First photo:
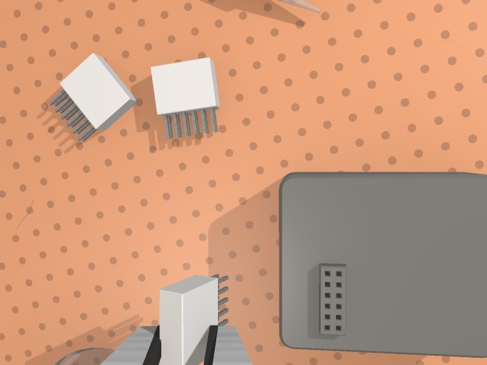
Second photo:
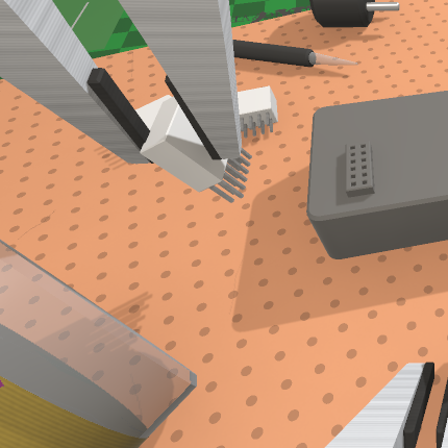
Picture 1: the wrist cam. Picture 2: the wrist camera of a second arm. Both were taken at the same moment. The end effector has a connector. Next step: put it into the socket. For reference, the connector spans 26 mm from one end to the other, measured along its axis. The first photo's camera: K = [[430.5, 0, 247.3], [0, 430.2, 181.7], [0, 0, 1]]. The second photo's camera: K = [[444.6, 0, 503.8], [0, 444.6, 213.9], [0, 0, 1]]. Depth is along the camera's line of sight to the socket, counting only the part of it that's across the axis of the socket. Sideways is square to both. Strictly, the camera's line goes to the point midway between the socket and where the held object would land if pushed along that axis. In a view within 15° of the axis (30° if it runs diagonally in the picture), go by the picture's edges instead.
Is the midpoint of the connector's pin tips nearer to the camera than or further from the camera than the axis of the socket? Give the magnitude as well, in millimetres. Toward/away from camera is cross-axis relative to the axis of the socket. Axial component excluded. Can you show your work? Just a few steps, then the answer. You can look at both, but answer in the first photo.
The first photo: leading end at (222, 303), socket at (333, 301)
The second photo: leading end at (242, 178), socket at (358, 164)
Let g be the gap along the axis, d the offset away from the first photo's camera, and s the offset to the right in the first photo
s ≈ -34.4 mm
In the first photo it looks -5.2 mm out along the axis: 0.33 g + 0.88 d + 0.34 s = -5.2
In the second photo it looks 5.6 mm out along the axis: 0.75 g - 0.62 d - 0.23 s = 5.6
Solving: g = 2.3 mm, d = 6.5 mm
So: Further, 6.5 mm

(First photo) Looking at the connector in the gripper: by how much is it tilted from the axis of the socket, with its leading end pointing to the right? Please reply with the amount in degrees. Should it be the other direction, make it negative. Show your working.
Leading end at (222, 303)
20 mm back along its center line: (184, 324)
If it were straight, that would be at (209, 328)
The difference has a component of 25.7 px to the left
At about 3.57 px/mm, that's 25.7 / 3.57 = 7.2 mm
Its back end leans asin(7.2 / 20) = 21° that way, so its leading end points to the right
So: 21

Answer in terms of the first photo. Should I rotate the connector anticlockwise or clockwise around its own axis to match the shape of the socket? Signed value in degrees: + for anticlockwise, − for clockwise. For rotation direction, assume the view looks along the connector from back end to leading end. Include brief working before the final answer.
Across its leading end, its midline runs from (222, 331) to (222, 274)
Matched to the socket, that would run from (222, 331) to (222, 274)
So it's rolled about 0°
So: 0

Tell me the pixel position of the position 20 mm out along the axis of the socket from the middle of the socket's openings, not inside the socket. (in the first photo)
(338, 326)

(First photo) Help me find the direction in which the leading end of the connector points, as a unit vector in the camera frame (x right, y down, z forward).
[0.47, -0.04, 0.88]

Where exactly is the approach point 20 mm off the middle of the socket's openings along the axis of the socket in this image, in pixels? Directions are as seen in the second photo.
(341, 115)

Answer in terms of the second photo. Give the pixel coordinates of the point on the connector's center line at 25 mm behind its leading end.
(167, 123)

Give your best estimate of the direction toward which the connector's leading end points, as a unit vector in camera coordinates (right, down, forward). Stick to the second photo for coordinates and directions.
[0.35, 0.54, 0.76]

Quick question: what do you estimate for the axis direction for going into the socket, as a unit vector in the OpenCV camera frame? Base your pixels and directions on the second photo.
[0.00, 0.63, 0.77]

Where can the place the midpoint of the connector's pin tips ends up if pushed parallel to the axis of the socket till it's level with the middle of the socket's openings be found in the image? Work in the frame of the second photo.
(245, 183)

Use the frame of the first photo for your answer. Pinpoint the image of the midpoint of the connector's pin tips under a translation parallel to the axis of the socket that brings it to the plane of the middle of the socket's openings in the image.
(223, 301)

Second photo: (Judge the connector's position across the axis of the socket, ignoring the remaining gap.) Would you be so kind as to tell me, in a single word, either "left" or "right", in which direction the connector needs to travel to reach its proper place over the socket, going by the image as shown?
right

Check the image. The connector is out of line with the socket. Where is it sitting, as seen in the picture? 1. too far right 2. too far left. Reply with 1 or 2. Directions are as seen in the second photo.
2
